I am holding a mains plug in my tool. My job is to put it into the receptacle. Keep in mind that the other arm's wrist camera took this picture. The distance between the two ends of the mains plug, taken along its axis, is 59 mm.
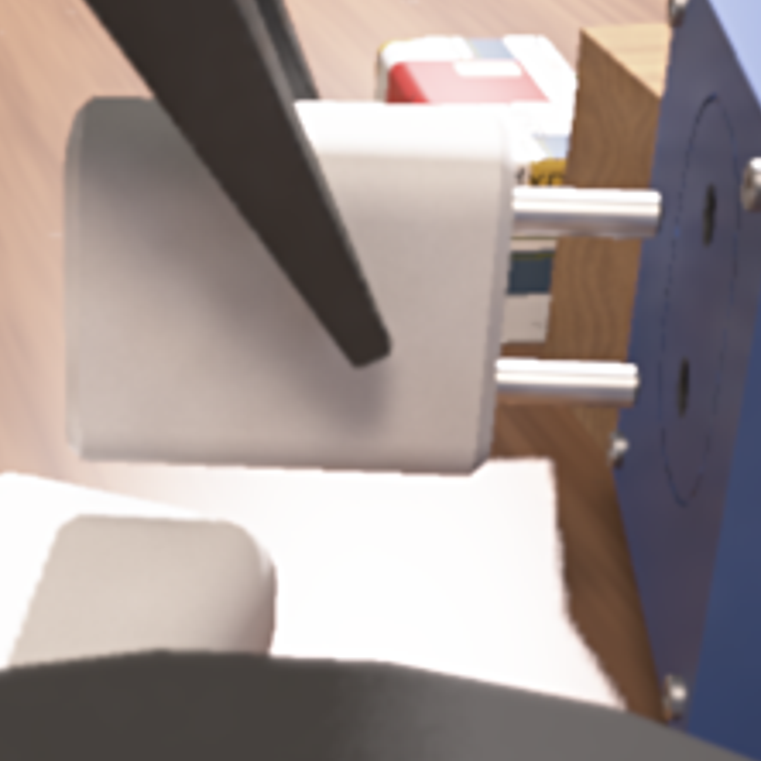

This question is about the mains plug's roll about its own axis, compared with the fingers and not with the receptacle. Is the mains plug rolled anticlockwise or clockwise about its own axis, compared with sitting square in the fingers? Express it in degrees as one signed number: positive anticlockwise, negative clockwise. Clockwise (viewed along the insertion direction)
-9
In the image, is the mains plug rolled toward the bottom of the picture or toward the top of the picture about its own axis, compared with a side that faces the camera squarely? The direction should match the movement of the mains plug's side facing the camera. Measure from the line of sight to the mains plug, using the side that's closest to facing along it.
down
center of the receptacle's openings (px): [695, 303]
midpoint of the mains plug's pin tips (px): [647, 304]
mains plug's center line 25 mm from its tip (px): [400, 294]
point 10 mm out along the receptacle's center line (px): [596, 299]
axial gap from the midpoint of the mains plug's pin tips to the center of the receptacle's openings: 4.8 mm
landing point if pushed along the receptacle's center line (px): [695, 306]
